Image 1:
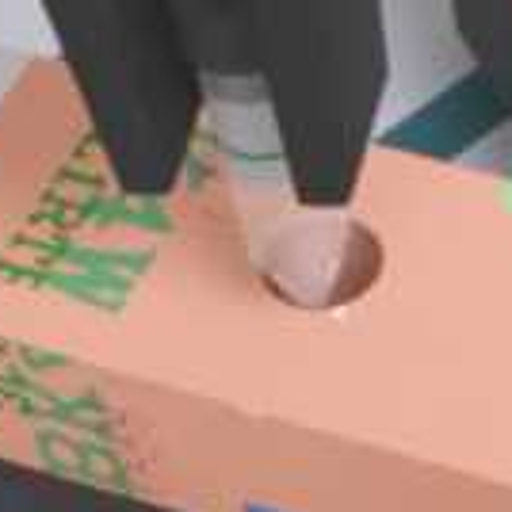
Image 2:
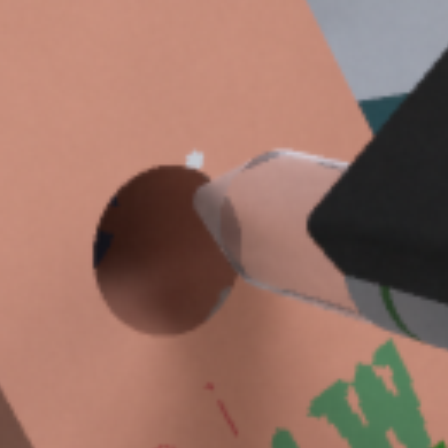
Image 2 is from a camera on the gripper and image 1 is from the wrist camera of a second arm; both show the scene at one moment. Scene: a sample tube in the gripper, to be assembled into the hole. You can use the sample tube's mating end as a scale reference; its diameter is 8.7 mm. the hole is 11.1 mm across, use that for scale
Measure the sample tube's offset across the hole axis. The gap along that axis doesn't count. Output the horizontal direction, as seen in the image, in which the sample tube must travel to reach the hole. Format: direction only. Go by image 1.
right

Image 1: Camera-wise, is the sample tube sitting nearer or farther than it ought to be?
nearer
